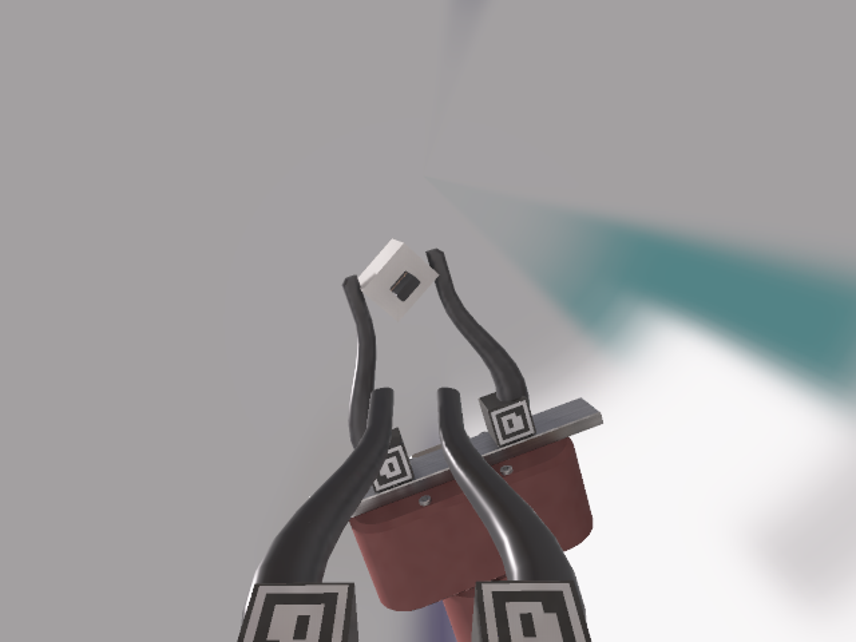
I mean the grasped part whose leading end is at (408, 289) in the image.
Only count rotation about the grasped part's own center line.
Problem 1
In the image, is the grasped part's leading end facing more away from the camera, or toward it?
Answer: toward

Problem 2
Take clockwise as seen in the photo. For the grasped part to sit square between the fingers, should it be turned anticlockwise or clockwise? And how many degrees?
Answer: clockwise, 31°

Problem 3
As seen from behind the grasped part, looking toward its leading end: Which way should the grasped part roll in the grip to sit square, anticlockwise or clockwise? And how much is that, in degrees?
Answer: anticlockwise, 31°
